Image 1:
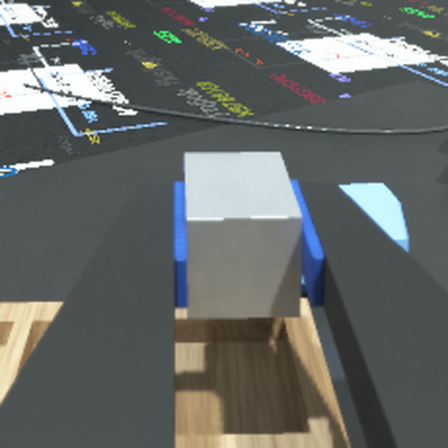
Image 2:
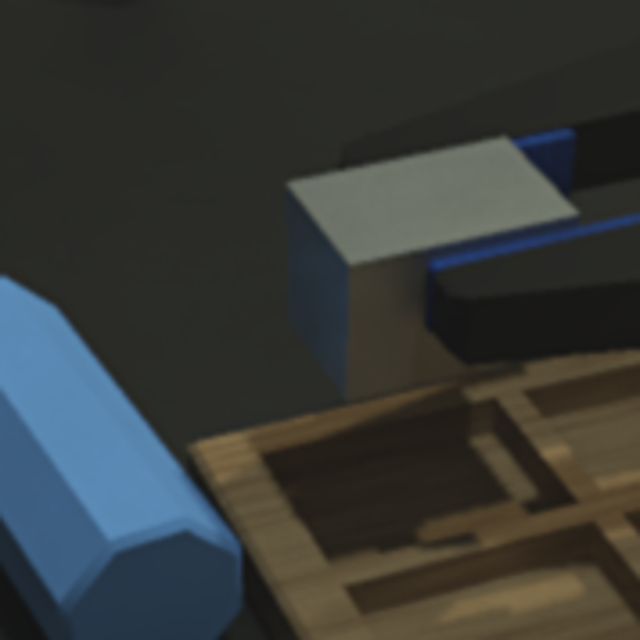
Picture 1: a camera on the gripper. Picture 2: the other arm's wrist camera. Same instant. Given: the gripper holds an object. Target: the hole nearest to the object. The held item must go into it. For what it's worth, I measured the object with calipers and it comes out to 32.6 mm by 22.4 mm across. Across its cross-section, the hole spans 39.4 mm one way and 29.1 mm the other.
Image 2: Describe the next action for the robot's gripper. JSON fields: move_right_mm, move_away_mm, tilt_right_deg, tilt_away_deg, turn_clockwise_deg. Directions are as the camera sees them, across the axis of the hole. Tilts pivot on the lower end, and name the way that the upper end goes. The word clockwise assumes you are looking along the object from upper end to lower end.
{"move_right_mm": -0.1, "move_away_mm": -1.6, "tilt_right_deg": 0, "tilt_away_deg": 0, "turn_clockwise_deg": 0}
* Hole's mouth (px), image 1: (231, 369)
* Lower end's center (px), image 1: (237, 273)
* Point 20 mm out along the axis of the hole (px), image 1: (230, 287)
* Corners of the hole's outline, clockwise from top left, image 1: (167, 318), (284, 316), (311, 433), (164, 435)
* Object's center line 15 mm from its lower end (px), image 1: (237, 209)
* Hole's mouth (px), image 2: (416, 478)
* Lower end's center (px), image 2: (424, 334)
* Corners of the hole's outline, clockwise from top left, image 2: (258, 453), (495, 396), (580, 503), (330, 567)
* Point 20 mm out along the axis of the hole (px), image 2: (421, 364)
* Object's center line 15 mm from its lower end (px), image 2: (428, 239)
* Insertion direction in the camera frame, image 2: [0.03, 0.69, 0.73]
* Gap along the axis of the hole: 0.0238 m
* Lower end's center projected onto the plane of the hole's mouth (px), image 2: (417, 471)
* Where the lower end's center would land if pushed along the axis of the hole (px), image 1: (237, 372)
